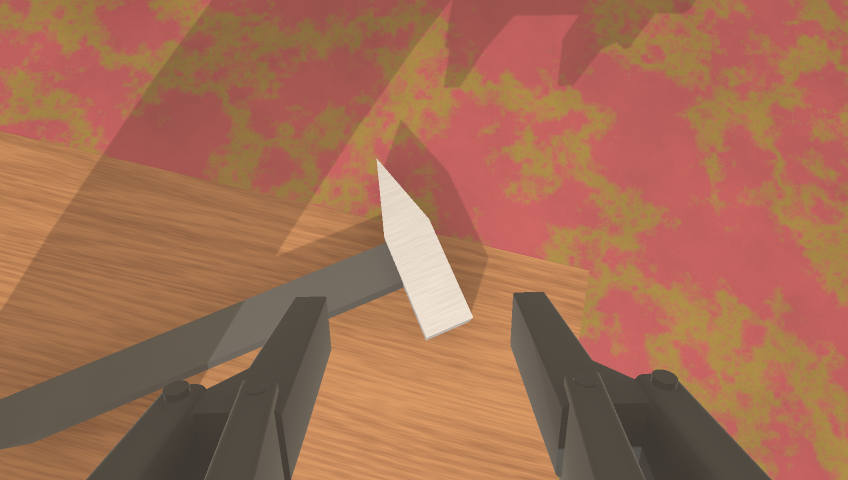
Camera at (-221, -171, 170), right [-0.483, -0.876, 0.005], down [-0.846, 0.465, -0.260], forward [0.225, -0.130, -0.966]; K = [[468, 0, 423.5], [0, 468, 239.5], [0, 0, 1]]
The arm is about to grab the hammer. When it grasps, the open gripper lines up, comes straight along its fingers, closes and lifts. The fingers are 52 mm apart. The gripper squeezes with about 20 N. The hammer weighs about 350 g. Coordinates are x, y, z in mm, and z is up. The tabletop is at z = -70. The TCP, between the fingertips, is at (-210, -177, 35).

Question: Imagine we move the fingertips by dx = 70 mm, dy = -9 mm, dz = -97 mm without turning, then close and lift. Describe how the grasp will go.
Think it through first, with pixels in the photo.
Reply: Open fingertips: (320, 212) and (420, 210)
Their height above the table: 9 mm
Way in: a finger hits the hammer at (438, 241).
Answer: A finger hits the hammer on the way in.
